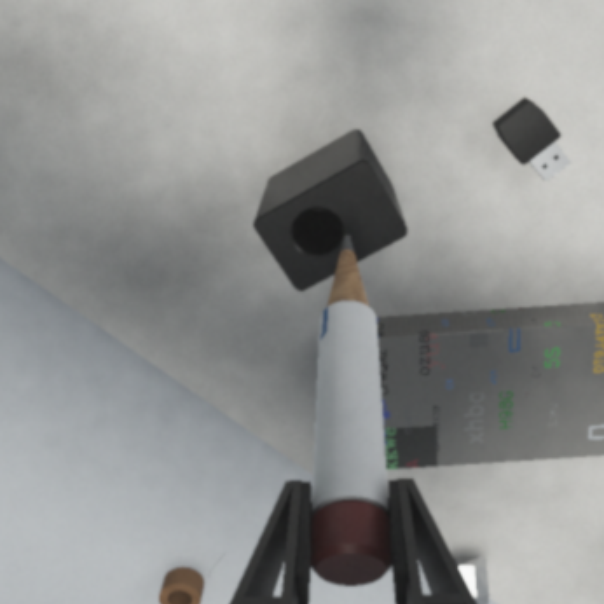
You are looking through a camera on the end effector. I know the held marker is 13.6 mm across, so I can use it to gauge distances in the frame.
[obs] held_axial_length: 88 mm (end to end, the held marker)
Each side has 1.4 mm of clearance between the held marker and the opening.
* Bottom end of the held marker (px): (347, 237)
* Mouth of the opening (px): (317, 232)
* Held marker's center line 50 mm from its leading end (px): (348, 381)
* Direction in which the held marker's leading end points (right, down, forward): [0.00, -0.57, 0.82]
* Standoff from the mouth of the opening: 2.31 cm
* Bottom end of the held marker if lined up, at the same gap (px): (316, 262)
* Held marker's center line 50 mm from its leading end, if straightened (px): (353, 328)
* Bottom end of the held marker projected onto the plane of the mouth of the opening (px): (345, 209)
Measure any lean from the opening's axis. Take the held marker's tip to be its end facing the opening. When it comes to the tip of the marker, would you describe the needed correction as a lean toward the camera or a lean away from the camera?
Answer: Away
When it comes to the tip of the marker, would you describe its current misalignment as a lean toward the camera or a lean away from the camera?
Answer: Toward
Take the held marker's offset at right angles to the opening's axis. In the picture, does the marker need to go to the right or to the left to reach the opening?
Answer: It needs to go to the left.
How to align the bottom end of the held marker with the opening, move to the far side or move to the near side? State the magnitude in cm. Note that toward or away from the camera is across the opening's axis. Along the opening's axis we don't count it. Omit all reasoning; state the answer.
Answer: Far side, 0.77 cm
